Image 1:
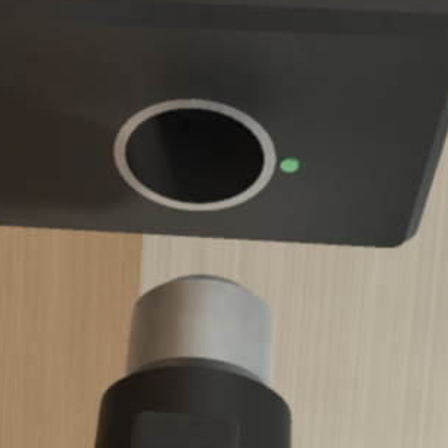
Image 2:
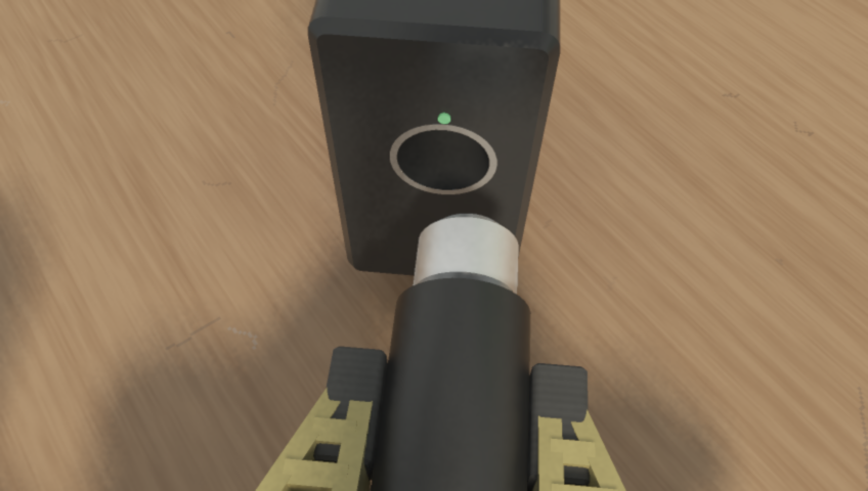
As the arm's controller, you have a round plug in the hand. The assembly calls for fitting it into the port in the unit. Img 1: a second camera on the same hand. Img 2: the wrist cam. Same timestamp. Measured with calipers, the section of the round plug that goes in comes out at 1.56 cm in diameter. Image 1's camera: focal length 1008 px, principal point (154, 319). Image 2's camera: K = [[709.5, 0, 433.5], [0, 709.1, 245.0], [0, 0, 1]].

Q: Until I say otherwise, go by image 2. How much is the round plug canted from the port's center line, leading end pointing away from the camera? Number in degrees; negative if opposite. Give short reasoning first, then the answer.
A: If it were straight, the round plug would be seen about 56° from end-on
It's seen about 56° from end-on
Its rear end leans 56 - 56 = 0°
Answer: 0

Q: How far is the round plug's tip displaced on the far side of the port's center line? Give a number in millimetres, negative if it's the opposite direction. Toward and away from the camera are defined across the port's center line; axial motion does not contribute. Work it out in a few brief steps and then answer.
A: Image 2: leading end at (469, 233), port at (443, 161)
Image 1: leading end at (204, 303), port at (194, 158)
Let g be the gap along the axis, d the offset away from image 2's camera, and s the offset to the right in image 2
s ≈ 5.4 mm
In image 2 it looks 10.8 mm out along the axis: 0.77 g + 0.64 d - 0.02 s = 10.8
In image 1 it looks 2.6 mm across the axis (right is positive): -1.0 d + 0.03 s = 2.6
Solving: g = 16.2 mm, d = -2.4 mm
Answer: -2.4

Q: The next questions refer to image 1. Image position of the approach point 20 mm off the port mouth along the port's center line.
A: (180, 302)

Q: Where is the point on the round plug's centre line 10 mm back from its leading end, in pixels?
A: (198, 381)

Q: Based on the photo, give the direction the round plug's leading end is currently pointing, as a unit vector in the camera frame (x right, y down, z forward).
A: [0.09, -0.83, 0.54]

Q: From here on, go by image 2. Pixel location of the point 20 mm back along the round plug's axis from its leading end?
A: (459, 350)

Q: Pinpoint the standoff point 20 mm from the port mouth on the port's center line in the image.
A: (432, 259)

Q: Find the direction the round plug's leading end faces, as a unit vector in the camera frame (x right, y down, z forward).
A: [0.09, -0.83, 0.54]

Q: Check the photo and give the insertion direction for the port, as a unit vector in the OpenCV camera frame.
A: [0.09, -0.83, 0.54]

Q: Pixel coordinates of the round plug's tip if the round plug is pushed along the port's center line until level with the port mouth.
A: (475, 155)

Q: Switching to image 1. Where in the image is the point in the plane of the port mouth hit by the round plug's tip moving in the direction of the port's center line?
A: (213, 190)

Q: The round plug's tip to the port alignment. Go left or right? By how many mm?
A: 2.6 mm left

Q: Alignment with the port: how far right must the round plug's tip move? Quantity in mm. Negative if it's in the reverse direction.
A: -2.6

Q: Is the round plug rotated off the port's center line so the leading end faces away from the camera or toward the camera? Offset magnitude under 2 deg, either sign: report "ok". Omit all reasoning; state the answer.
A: ok
